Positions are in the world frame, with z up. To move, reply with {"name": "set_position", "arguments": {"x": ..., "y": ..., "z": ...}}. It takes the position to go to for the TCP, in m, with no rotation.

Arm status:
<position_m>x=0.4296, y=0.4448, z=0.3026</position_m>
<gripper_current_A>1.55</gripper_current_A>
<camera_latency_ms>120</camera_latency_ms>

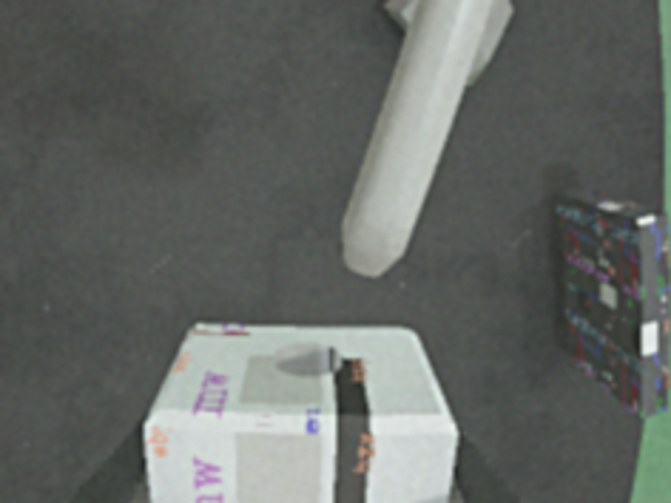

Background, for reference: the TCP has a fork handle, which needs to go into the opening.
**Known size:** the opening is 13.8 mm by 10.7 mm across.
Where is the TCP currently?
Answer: x=0.4296, y=0.4448, z=0.3026

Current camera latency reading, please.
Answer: 120 ms
